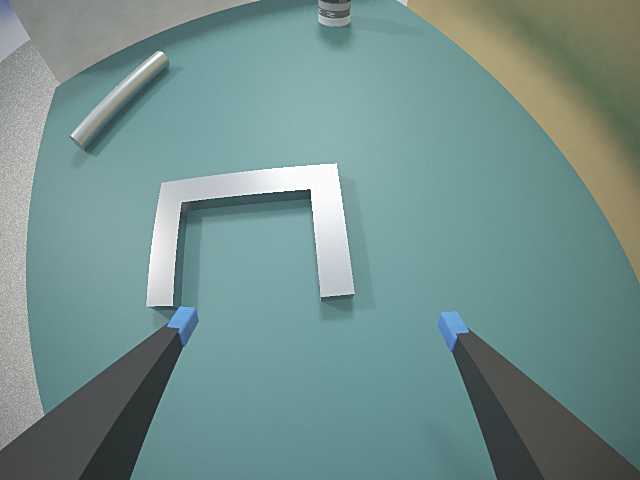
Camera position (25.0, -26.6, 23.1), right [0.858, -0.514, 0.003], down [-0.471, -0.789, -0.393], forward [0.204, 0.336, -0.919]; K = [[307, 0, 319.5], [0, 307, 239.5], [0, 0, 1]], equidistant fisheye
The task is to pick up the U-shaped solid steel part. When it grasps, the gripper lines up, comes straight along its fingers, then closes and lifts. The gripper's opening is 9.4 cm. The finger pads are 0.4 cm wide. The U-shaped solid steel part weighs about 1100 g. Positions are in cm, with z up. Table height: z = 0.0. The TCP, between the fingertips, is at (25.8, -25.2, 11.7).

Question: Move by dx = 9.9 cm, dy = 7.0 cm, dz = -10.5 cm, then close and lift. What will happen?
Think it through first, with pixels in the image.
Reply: Open fingertips: (321, 202) and (430, 205)
Their height above the table: 1.2 cm
Way in: a finger hits the U-shaped solid steel part at (320, 209).
Answer: A finger hits the U-shaped solid steel part on the way in.

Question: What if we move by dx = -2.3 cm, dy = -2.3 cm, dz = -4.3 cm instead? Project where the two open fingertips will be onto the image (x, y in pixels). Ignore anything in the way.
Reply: (209, 386) and (395, 393)

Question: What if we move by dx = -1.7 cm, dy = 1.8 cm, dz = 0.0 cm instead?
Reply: (149, 293) and (378, 303)

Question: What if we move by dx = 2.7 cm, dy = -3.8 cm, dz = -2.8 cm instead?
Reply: (308, 367) and (496, 356)

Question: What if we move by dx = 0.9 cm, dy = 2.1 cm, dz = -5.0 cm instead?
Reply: (230, 289) and (397, 293)
